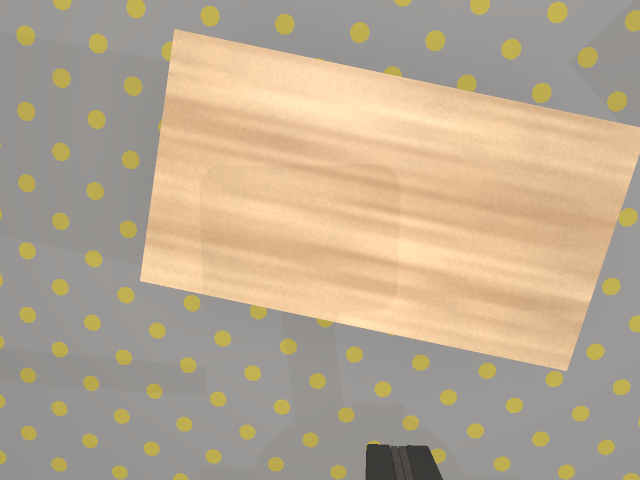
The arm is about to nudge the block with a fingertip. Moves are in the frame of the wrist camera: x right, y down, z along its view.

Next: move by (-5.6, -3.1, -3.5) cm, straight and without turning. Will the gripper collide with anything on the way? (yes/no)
no
